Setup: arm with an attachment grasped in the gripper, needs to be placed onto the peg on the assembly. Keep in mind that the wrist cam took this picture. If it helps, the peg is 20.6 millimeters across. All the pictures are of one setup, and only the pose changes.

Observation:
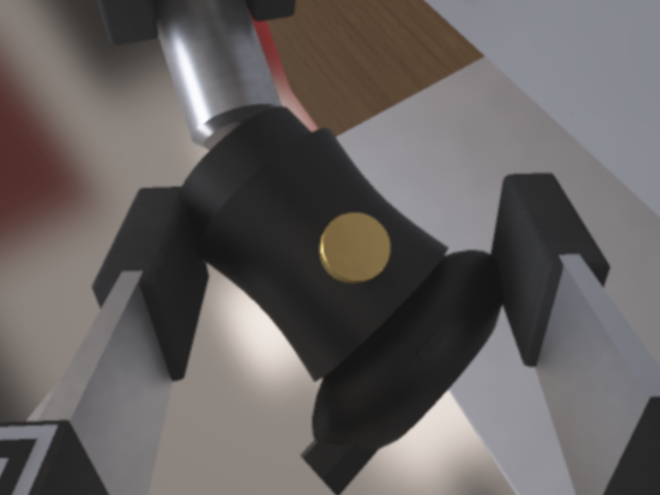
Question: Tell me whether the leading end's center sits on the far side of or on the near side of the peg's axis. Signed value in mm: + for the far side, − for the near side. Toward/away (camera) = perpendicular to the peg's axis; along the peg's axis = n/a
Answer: -4.1
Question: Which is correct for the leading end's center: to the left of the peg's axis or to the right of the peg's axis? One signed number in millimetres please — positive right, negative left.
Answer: -3.0
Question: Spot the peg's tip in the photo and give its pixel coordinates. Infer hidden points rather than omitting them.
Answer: [241, 135]
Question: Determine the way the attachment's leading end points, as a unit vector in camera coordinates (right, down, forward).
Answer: [-0.70, -0.71, 0.12]

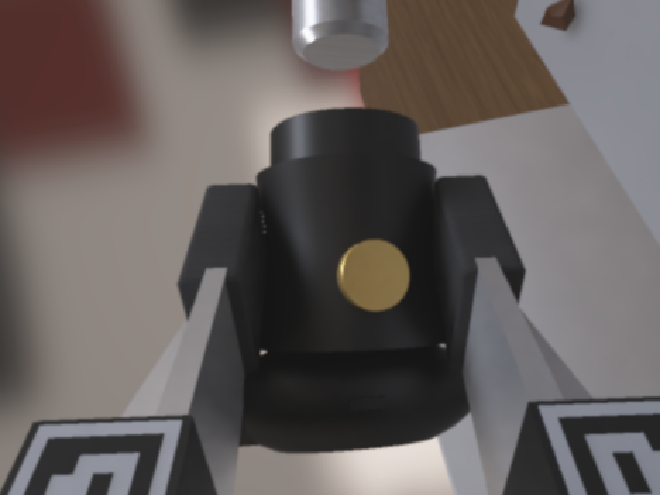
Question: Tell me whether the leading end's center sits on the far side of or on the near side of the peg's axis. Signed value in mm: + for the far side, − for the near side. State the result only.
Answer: 0.0
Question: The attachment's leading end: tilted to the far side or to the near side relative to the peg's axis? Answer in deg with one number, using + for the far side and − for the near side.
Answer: 0.0
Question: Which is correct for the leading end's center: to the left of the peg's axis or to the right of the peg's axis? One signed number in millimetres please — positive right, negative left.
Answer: 0.0
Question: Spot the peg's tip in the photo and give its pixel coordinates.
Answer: [341, 53]
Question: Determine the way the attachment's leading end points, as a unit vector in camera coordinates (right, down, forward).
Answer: [-0.04, -0.98, 0.20]

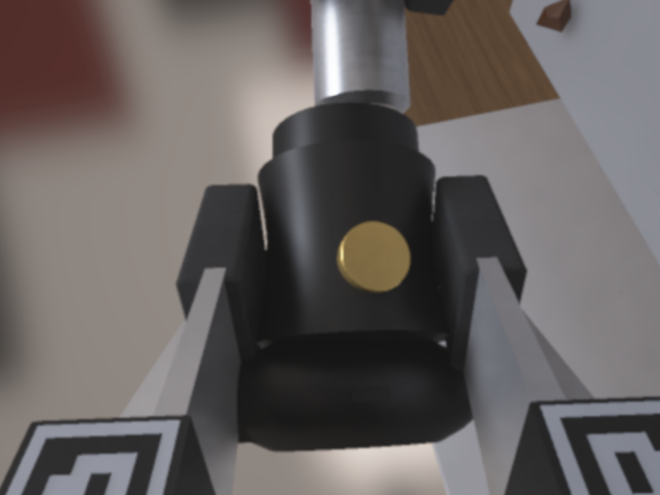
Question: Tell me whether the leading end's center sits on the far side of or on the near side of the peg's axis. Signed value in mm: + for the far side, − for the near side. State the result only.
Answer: -0.4
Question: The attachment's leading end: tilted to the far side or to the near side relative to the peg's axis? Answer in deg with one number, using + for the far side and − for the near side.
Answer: 10.4
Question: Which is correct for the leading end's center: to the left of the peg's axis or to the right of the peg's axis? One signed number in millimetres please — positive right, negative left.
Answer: -4.0
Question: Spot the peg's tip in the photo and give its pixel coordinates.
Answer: [362, 116]
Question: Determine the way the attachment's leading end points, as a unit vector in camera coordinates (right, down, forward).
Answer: [-0.04, -0.94, 0.34]

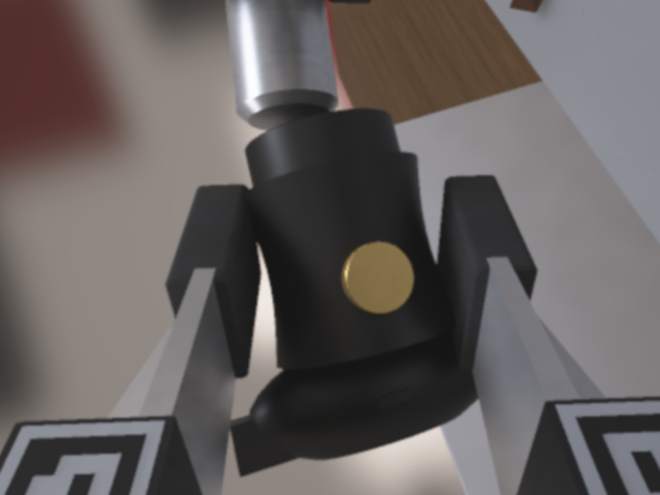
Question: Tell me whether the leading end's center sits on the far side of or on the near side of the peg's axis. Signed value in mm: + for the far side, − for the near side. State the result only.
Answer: 2.5
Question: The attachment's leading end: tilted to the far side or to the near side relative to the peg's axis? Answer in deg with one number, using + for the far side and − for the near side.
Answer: -2.0
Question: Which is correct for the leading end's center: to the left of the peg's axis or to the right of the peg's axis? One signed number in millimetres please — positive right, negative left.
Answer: 5.5
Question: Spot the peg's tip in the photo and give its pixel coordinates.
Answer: [289, 118]
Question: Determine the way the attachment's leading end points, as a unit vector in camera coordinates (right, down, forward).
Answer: [-0.23, -0.96, 0.13]

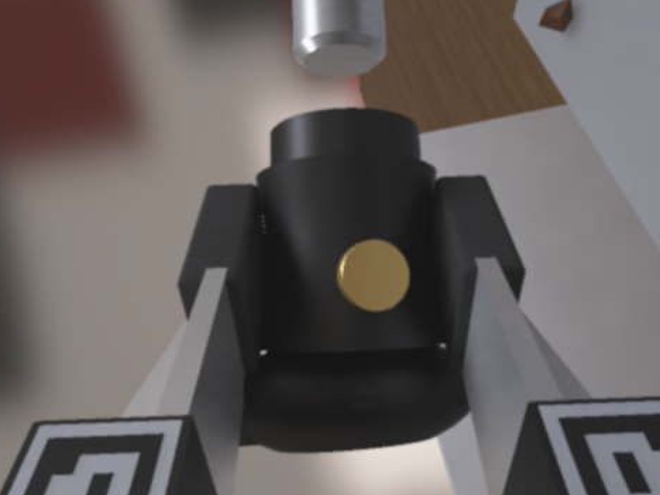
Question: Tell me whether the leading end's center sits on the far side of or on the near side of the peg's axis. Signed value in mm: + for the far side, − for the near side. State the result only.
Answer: -4.4
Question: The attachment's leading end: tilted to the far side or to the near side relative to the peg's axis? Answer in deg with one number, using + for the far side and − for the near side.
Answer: 0.0
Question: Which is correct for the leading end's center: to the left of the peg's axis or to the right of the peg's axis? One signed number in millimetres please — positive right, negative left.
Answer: 0.2
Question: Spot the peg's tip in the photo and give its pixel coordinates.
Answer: [340, 61]
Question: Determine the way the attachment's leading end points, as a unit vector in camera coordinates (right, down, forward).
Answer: [-0.04, -0.98, 0.20]

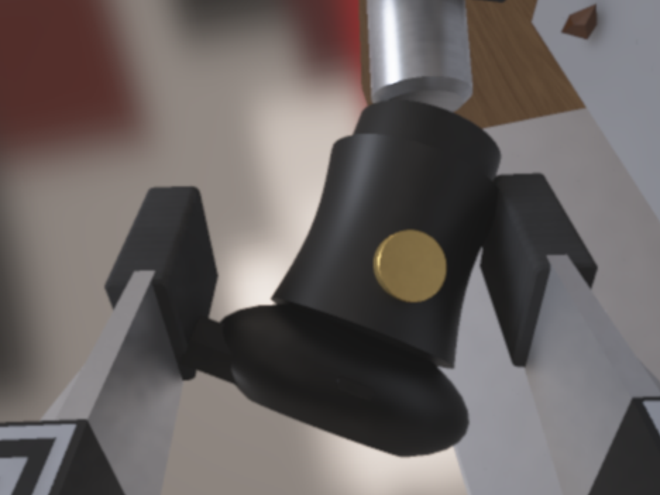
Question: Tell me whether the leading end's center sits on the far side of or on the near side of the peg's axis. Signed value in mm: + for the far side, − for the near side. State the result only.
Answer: 4.3
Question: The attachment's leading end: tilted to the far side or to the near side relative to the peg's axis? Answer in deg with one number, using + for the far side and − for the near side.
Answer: 10.0
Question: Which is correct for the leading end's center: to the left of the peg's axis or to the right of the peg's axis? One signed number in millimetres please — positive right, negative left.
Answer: 0.8
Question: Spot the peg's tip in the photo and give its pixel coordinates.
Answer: [422, 105]
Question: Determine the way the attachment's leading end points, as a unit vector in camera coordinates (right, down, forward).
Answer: [0.35, -0.89, 0.28]

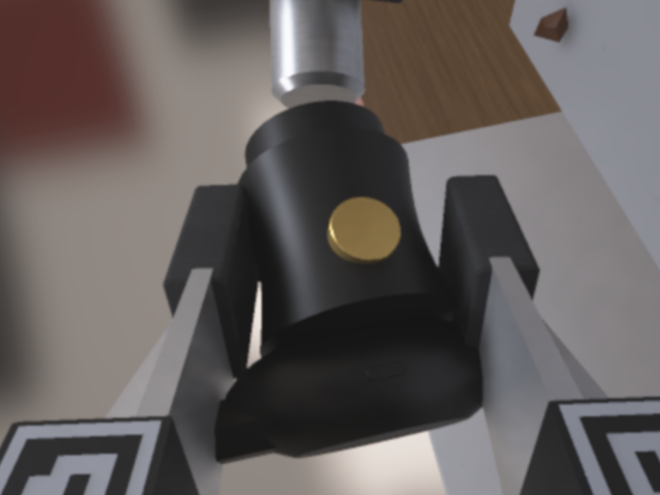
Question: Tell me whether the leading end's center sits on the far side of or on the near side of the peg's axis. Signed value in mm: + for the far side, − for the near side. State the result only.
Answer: 1.6
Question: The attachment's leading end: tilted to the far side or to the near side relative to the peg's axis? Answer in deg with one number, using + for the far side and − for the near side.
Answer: 18.4
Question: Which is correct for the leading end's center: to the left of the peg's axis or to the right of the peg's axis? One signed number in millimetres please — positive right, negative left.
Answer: -1.0
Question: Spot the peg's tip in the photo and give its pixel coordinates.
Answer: [318, 99]
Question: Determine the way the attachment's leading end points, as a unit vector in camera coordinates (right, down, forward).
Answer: [-0.22, -0.85, 0.49]

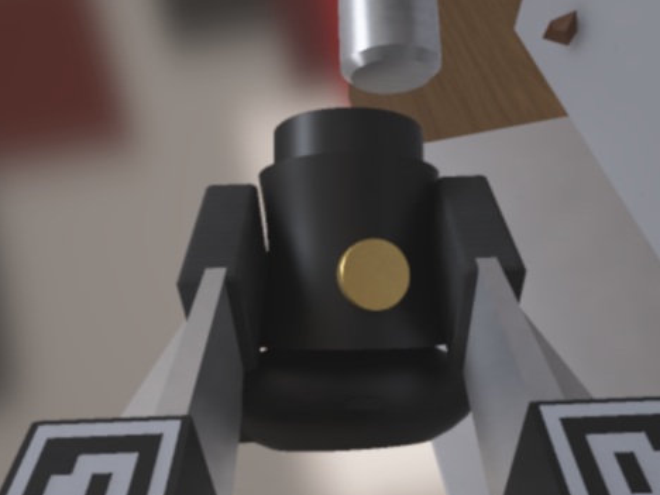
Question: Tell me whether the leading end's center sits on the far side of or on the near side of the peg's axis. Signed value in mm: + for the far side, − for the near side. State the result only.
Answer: 4.2
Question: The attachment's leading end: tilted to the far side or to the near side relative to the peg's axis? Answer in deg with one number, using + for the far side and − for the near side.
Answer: 0.1
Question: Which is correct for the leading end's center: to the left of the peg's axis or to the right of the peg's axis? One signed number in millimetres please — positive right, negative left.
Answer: -9.4
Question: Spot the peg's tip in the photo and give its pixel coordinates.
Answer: [391, 77]
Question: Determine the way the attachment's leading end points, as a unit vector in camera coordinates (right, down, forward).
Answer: [-0.01, -0.98, 0.21]
